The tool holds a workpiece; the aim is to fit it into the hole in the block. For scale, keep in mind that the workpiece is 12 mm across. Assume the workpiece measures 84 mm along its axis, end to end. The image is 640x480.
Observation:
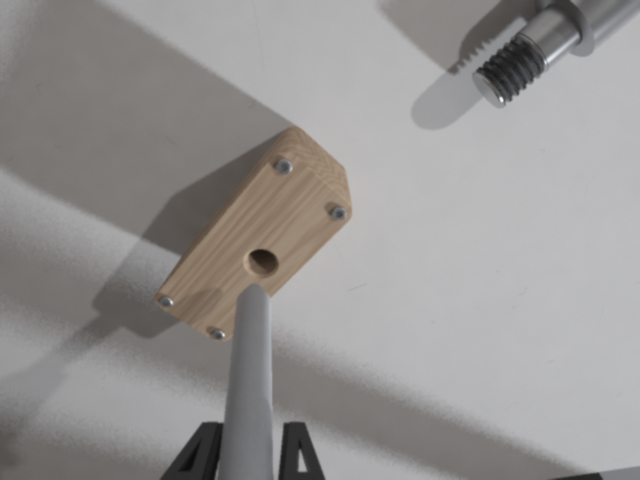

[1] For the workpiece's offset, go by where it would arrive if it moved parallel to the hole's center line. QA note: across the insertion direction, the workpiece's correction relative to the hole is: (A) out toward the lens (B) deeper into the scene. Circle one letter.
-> A
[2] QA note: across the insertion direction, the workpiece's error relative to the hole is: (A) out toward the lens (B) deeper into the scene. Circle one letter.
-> B
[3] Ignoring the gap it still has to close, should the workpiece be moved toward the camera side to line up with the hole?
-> Yes
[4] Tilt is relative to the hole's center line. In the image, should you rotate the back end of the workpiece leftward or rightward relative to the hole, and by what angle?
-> Leftward, 8°
